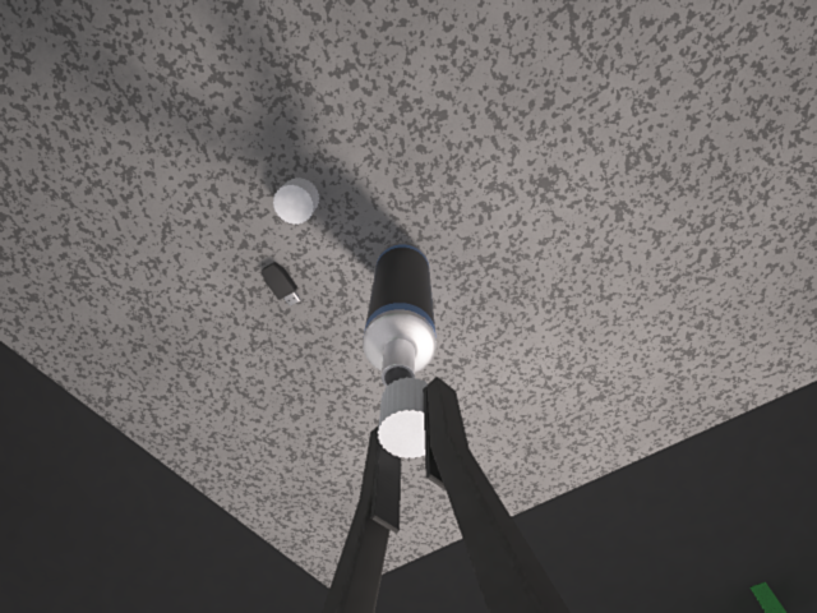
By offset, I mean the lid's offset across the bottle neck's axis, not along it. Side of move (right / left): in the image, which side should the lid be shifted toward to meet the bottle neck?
Left
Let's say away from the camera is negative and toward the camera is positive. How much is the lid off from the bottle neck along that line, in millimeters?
-1 mm
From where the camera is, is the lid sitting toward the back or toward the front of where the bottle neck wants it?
back
